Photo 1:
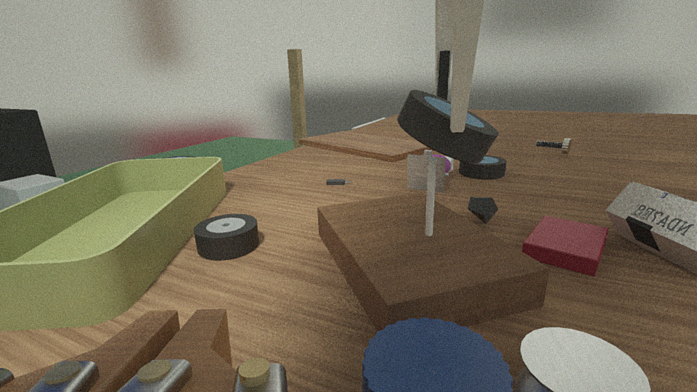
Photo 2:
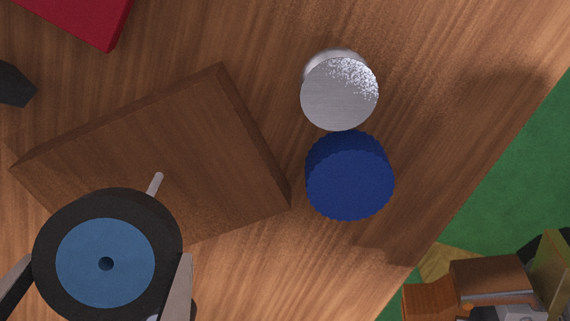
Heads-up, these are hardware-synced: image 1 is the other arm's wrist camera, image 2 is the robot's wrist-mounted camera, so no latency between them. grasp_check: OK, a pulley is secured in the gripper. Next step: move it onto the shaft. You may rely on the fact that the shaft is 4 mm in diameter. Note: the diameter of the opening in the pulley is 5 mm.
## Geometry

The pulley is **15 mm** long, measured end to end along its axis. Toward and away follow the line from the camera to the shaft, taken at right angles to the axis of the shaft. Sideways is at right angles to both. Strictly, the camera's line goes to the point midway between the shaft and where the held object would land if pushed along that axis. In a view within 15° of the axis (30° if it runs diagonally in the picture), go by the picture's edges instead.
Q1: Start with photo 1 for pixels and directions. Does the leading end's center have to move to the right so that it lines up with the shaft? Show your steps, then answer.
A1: Leading end at [438, 139], shaft at [432, 158]
Gap along the axis ≈ 9.7 mm
Pushed straight on, it lands at [437, 158]
Its miss has a component of 5.1 px to the right
Scale that way ≈ 2.04 px/mm
Offset = 5.1 / 2.04 = 2.5 mm
Final answer: no
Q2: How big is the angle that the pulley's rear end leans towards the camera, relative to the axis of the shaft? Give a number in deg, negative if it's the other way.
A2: +5
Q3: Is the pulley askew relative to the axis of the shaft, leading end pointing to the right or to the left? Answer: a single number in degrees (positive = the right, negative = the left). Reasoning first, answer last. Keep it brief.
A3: Leading end at [438, 139]
10 mm back along its center line: [448, 121]
If it were straight, that would be at [439, 118]
The difference has a component of 9.1 px to the right
At about 2.14 px/mm, that's 9.1 / 2.14 = 4.3 mm
Its rear end leans asin(4.3 / 10) = 25° that way, so its leading end points to the left
Final answer: -25
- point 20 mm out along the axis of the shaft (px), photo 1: [434, 118]
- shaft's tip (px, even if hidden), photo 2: [130, 235]
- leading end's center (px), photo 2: [119, 248]
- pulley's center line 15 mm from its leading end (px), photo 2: [106, 263]
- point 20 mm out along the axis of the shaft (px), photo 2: [110, 274]
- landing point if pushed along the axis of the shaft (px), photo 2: [128, 230]
